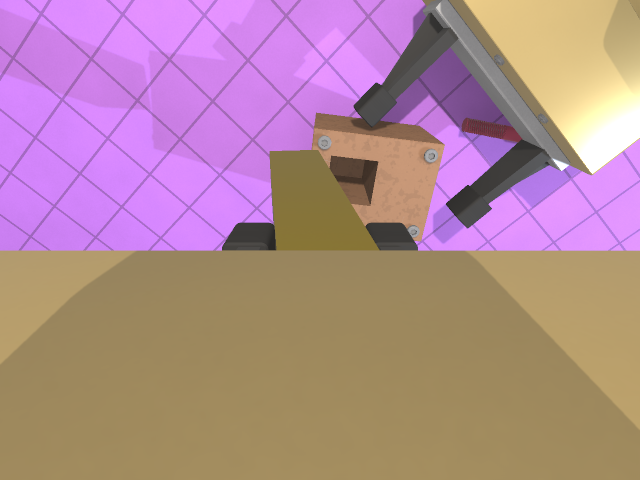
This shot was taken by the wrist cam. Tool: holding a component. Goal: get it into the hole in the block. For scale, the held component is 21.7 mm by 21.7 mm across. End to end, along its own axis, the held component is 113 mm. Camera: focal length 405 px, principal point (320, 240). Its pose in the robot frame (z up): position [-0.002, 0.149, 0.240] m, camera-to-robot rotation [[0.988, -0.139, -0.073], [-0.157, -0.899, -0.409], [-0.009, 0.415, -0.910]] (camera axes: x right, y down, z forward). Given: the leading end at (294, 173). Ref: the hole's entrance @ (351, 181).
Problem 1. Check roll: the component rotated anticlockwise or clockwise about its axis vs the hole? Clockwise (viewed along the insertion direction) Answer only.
Anticlockwise

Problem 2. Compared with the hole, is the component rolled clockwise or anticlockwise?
Anticlockwise

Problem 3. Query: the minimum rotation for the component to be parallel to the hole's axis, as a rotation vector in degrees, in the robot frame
[-1, -8, 0]

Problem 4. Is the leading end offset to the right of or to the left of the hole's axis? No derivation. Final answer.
Left

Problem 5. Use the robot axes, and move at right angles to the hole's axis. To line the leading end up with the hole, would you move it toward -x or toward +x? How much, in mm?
25.4 mm +x

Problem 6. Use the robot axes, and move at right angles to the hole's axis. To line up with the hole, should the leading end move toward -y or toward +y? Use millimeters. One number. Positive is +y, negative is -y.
-8.8

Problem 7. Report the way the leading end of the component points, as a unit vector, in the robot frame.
[-0.14, 0.01, -0.99]

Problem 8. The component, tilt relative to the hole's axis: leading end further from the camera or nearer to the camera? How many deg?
0.5° further

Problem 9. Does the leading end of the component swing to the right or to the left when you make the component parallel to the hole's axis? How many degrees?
7.9° right

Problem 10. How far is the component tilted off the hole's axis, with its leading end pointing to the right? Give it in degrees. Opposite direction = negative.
-7.9

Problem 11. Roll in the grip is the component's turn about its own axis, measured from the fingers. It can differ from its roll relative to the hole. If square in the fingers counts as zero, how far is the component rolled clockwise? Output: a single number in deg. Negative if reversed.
-0.1

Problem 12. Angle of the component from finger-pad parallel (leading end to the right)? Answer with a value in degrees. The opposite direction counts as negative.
-7.4

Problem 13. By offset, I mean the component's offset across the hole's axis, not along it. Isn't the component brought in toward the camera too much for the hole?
Yes

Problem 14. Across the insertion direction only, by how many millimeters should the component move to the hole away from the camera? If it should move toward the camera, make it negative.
+4.6 mm
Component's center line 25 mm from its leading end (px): (298, 189)
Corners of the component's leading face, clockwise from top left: (271, 152), (315, 151), (315, 193), (273, 195)
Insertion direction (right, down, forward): [0.01, -0.42, 0.91]
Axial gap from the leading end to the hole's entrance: 3.8 mm
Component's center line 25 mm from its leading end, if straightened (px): (290, 190)
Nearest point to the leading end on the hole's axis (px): (351, 183)
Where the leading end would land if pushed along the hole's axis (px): (294, 171)
